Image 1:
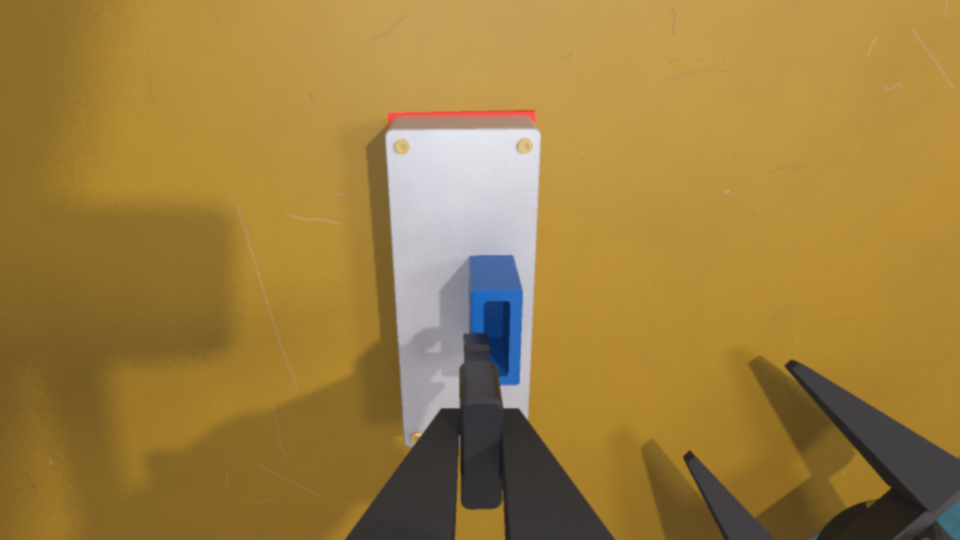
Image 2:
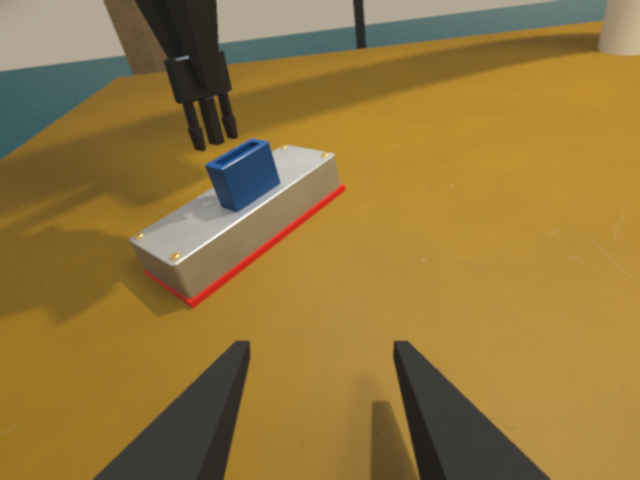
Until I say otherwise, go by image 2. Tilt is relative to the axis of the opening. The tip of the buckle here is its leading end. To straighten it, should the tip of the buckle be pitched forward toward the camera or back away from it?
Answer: The tip should be pitched back away from the camera.
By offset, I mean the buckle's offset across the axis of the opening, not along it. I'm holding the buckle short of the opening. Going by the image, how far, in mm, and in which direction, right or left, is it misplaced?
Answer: 9.1 mm, left
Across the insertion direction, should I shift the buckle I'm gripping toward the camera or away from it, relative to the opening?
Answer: I should shift it toward the camera.
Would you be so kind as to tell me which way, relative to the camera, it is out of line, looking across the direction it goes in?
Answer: Away from the camera
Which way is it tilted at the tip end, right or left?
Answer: left
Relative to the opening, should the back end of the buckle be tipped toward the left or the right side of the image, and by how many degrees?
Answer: Toward the left side, 6 degrees
